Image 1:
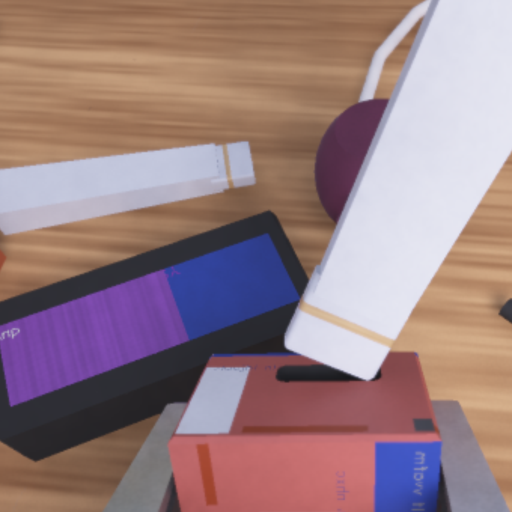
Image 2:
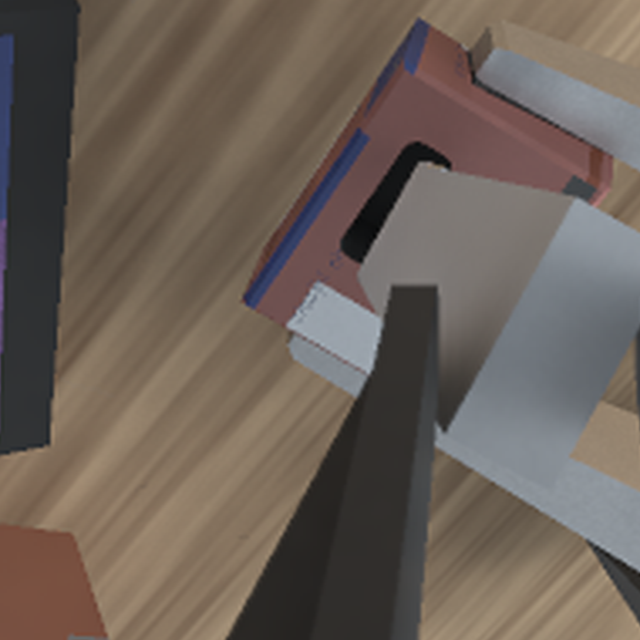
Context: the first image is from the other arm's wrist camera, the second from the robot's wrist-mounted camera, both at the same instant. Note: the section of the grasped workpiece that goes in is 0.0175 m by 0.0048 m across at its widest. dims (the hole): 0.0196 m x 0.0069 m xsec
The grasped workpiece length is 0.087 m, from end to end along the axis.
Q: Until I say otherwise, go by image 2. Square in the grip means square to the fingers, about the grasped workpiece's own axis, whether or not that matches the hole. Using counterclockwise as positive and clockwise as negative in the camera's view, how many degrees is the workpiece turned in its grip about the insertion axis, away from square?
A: -30°
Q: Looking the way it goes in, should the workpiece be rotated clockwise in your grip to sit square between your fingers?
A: No
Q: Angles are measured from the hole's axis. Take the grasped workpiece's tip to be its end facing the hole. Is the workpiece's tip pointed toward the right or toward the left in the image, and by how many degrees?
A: Toward the left, 9°
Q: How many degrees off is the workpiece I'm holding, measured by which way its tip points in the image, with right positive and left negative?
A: -9°
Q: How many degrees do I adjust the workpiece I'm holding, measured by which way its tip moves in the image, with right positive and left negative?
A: 9°
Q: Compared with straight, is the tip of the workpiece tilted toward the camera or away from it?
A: The tip is tilted 24° away from the camera.
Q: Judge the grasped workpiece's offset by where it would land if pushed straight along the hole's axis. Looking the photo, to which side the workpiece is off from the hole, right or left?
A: Right
